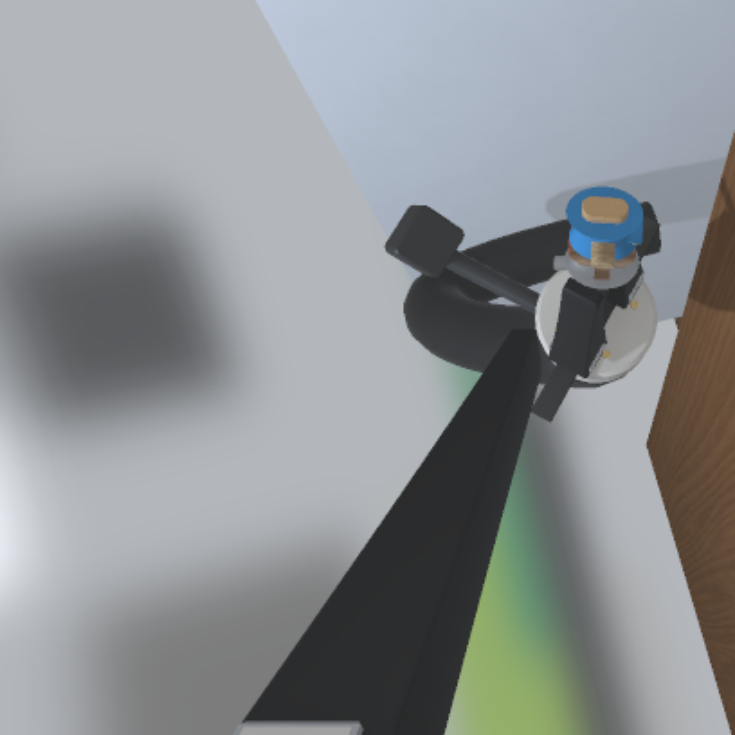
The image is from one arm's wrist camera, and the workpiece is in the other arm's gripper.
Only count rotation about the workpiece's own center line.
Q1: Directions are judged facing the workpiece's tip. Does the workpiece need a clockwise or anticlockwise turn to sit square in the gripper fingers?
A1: Clockwise
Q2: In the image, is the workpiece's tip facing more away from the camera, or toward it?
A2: Toward
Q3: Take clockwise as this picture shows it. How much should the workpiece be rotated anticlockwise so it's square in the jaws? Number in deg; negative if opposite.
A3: -26
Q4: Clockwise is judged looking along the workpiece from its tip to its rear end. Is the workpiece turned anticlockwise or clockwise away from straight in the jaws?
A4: Anticlockwise
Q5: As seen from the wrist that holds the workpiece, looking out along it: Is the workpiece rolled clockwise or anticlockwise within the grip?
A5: Clockwise
